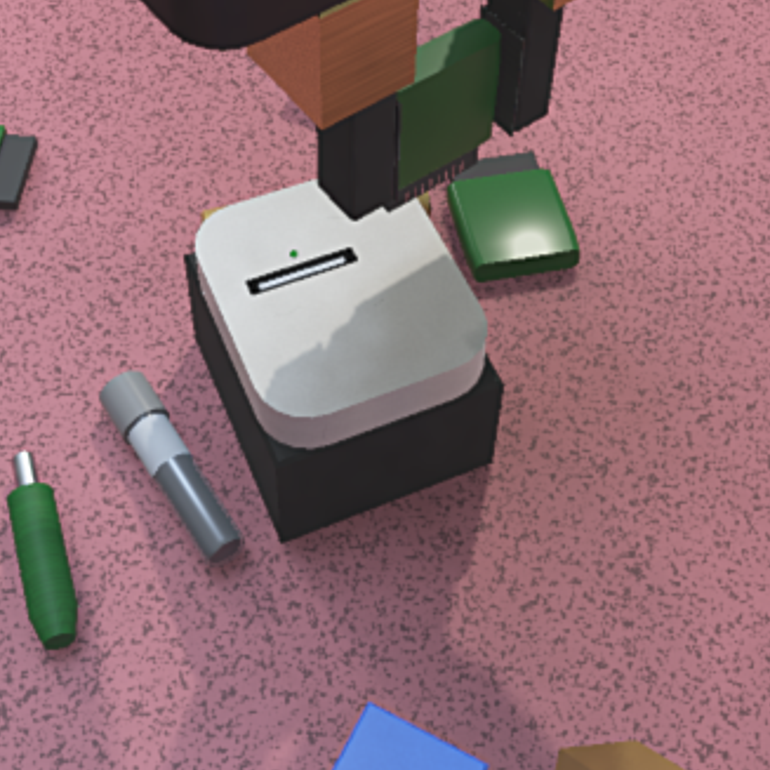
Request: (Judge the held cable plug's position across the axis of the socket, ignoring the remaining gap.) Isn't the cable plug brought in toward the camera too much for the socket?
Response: No
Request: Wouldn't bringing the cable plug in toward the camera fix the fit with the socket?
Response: Yes
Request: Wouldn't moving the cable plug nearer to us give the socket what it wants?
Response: Yes
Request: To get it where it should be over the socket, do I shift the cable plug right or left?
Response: left
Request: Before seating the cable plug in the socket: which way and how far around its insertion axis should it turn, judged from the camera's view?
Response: clockwise 13°
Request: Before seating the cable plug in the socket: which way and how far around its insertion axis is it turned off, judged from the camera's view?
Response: counterclockwise 13°
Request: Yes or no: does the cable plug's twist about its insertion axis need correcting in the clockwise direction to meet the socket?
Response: Yes
